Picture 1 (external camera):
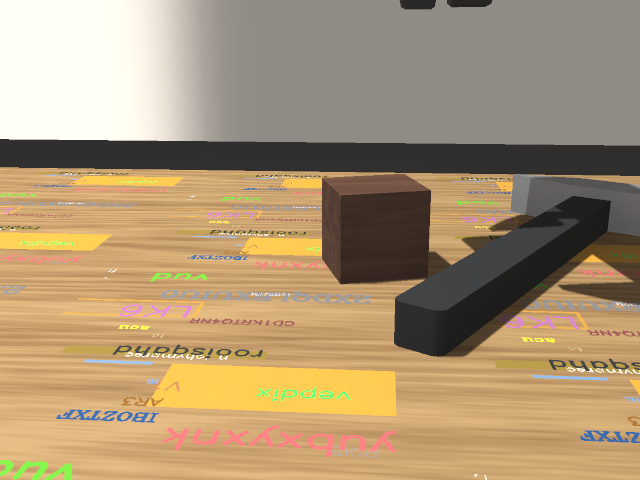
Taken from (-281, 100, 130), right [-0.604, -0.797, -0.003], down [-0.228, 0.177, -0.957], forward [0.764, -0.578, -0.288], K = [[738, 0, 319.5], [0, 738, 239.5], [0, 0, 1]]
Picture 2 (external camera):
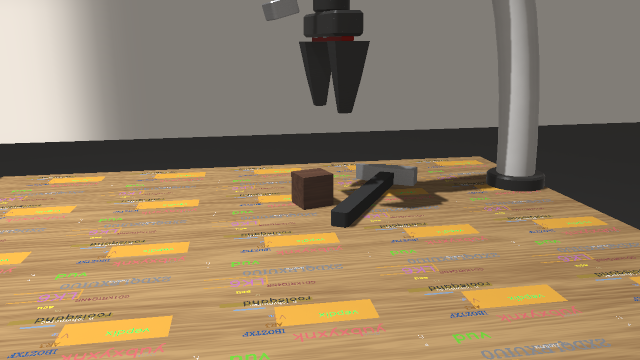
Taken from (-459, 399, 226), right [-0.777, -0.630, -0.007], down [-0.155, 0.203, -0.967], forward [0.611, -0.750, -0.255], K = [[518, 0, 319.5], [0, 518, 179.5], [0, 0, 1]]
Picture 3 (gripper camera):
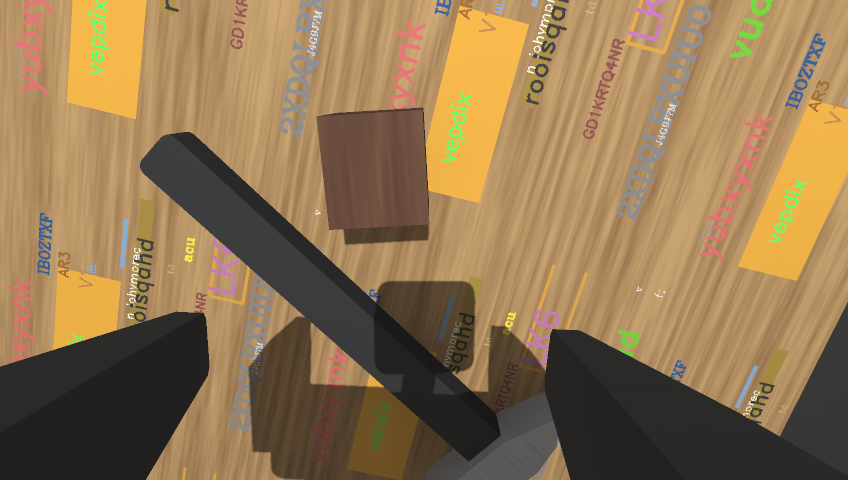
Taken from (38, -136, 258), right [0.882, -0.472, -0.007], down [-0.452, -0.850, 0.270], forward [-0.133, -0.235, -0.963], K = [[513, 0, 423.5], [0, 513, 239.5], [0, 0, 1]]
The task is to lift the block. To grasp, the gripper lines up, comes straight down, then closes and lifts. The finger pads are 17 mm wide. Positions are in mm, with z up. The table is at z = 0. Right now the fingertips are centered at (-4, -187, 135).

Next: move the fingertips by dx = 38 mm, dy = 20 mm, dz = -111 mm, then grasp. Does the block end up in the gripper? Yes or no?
No

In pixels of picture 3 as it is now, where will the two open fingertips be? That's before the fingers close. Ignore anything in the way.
(353, 158) and (551, 167)
